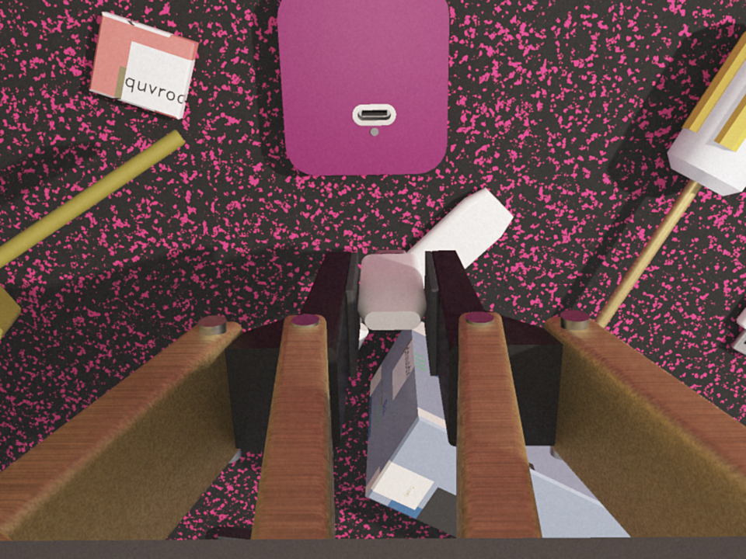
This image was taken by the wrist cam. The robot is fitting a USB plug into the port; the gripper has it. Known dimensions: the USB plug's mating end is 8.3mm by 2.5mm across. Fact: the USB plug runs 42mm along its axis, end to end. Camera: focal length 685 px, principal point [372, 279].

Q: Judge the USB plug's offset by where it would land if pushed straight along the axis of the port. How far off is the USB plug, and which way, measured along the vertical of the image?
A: 35 mm toward the bottom

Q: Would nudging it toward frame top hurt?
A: No

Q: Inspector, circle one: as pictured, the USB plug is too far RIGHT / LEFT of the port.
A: Right
